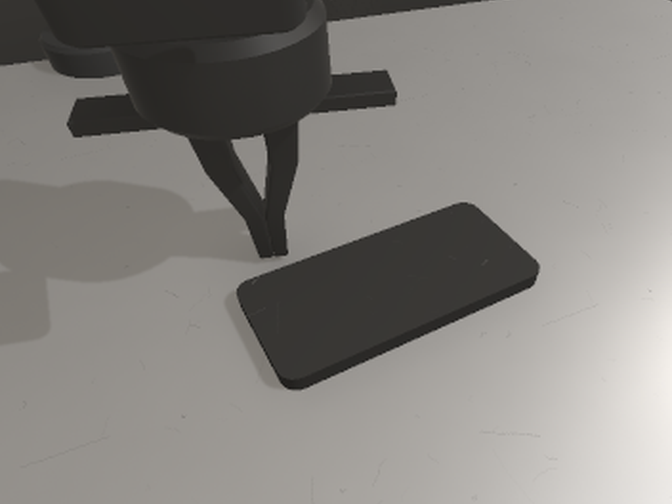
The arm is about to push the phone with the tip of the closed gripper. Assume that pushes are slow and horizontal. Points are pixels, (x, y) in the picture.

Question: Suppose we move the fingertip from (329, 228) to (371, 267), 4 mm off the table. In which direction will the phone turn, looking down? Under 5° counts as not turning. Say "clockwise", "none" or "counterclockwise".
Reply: none
